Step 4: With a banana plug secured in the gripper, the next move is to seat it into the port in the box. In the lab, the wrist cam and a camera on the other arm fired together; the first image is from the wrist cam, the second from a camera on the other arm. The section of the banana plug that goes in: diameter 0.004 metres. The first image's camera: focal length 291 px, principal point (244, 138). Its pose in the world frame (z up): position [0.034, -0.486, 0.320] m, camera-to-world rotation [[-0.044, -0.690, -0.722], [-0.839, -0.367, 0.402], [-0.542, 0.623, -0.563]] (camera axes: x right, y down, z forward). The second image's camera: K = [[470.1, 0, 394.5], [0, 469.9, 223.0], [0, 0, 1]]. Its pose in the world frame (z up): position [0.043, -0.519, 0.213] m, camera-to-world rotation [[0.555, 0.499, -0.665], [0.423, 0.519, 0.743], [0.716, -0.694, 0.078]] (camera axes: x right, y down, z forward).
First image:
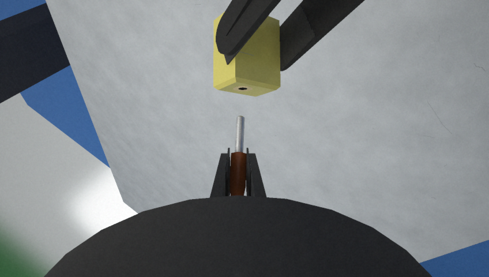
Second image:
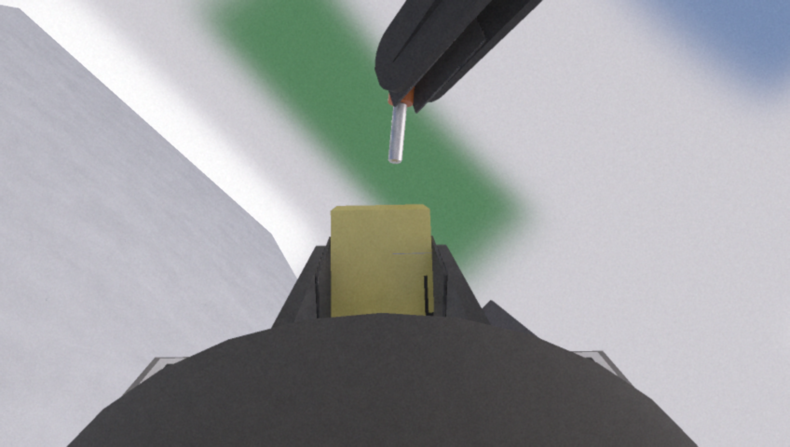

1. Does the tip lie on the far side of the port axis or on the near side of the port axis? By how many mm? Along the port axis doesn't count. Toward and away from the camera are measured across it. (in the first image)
near side, 1 mm
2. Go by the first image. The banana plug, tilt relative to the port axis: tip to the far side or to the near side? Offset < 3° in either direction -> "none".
far side
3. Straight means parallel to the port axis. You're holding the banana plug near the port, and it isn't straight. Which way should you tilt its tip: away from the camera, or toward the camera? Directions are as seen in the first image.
toward
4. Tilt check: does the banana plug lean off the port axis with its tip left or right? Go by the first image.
right
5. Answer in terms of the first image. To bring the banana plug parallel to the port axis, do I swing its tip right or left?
left
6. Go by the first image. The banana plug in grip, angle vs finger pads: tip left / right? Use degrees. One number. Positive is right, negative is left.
3
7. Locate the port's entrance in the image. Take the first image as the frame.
(242, 88)
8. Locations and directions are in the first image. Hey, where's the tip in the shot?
(240, 116)
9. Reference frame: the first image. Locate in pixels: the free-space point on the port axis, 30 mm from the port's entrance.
(243, 150)
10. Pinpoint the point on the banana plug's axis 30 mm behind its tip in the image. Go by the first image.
(237, 180)
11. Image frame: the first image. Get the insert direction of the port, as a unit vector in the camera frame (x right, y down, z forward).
[0.00, -0.99, 0.10]
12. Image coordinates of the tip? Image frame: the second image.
(394, 162)
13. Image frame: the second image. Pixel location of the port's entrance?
(390, 209)
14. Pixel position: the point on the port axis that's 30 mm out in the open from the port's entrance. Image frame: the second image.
(387, 111)
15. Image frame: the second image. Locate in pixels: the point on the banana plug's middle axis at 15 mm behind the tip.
(399, 113)
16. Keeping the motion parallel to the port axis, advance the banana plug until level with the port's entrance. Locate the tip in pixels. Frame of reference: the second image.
(396, 209)
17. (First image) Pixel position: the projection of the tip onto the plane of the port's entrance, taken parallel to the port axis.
(240, 87)
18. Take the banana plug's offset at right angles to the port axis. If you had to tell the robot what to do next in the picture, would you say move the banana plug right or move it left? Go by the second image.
I'd say move it left.
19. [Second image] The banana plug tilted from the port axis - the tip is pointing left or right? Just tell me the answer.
left
